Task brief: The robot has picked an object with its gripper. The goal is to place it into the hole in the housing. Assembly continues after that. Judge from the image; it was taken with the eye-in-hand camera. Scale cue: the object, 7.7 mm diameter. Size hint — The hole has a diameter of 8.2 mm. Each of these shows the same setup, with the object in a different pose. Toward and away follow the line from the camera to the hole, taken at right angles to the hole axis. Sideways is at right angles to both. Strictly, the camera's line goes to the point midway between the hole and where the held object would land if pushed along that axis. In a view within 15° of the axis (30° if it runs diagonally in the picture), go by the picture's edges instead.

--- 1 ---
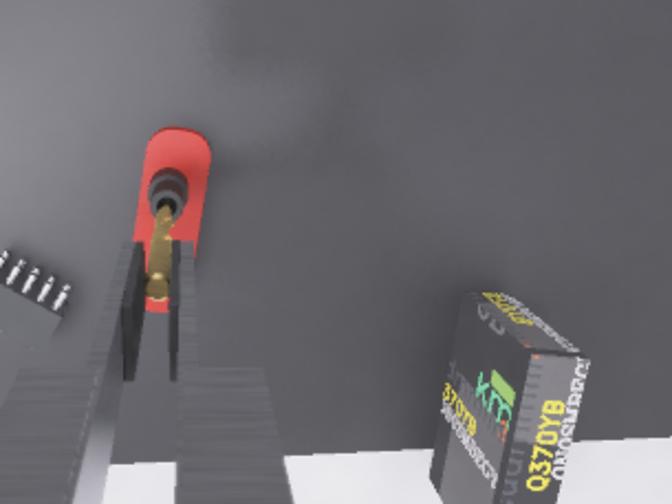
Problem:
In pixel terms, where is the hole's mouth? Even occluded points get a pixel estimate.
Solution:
(166, 206)

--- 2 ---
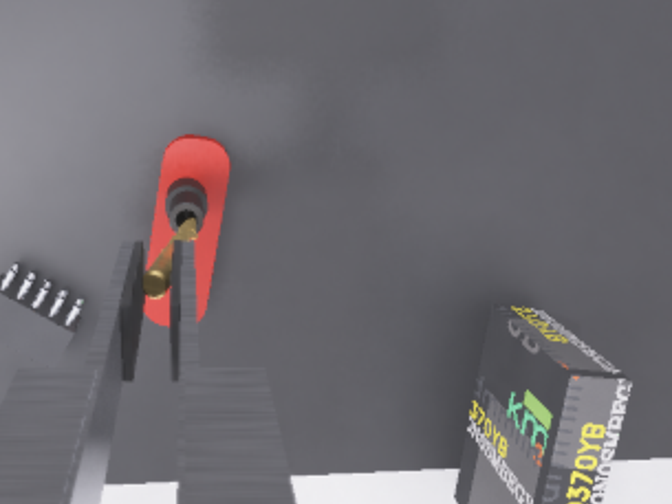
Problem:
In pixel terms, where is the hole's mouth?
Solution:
(186, 220)

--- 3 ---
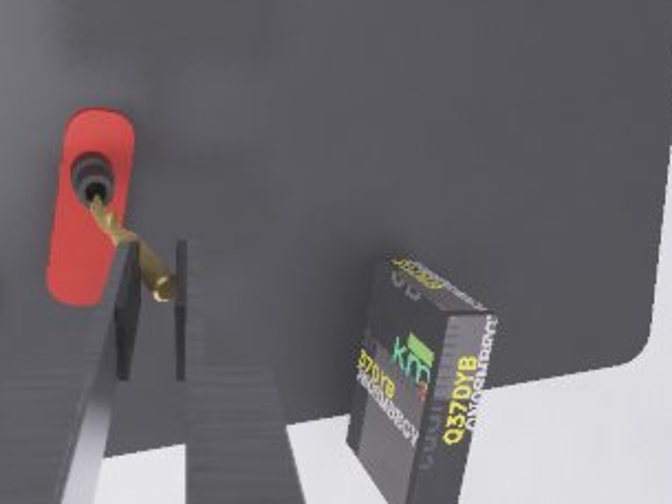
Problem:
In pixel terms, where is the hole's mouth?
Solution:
(95, 192)

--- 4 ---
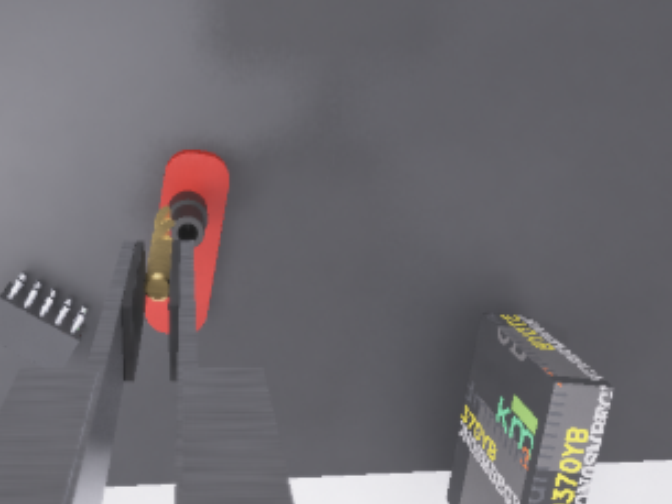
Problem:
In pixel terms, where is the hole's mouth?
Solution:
(187, 233)

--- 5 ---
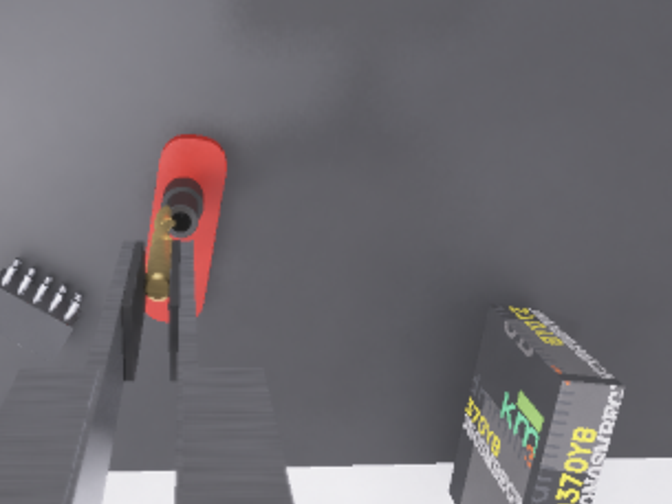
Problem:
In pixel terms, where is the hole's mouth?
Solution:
(180, 222)

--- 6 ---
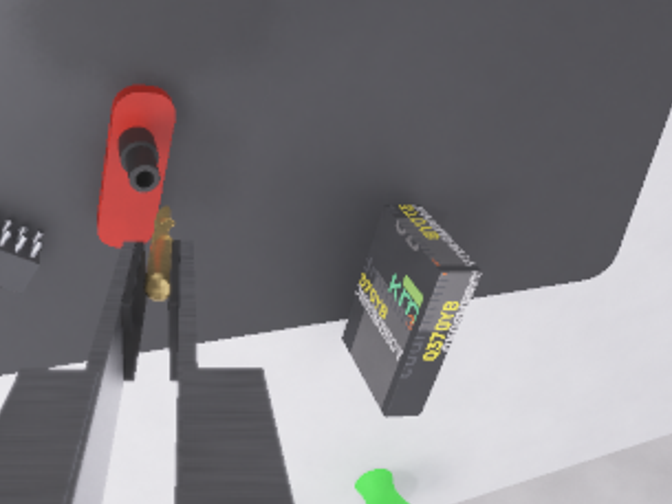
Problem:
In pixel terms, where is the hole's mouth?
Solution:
(144, 179)

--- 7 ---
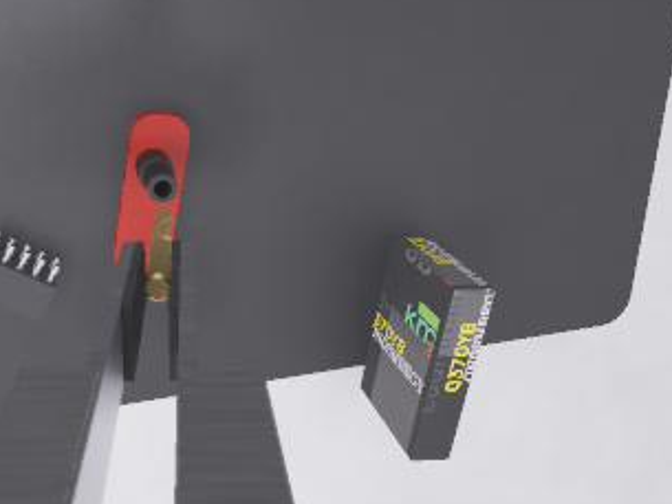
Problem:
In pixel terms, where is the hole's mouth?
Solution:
(162, 189)

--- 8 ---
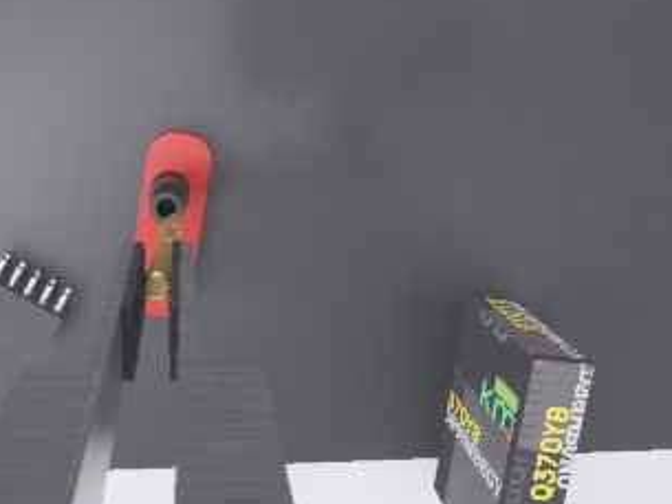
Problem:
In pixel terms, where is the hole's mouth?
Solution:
(166, 208)
